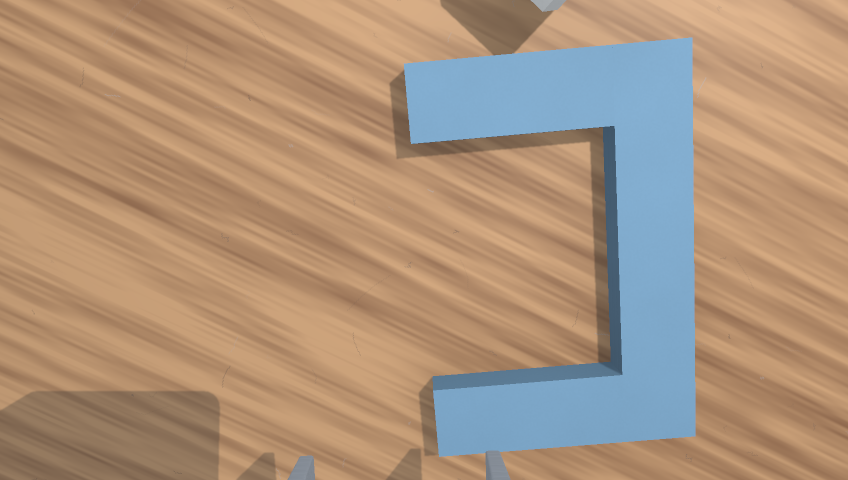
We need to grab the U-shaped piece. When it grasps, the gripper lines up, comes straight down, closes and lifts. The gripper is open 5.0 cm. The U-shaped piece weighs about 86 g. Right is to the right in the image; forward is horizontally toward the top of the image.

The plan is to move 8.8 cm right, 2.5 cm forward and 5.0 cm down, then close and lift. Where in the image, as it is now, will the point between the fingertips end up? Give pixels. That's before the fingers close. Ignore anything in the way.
[641, 339]

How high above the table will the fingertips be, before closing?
0.6 cm

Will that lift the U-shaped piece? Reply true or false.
true

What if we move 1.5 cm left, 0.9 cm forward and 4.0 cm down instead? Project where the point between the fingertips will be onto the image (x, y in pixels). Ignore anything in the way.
[362, 391]
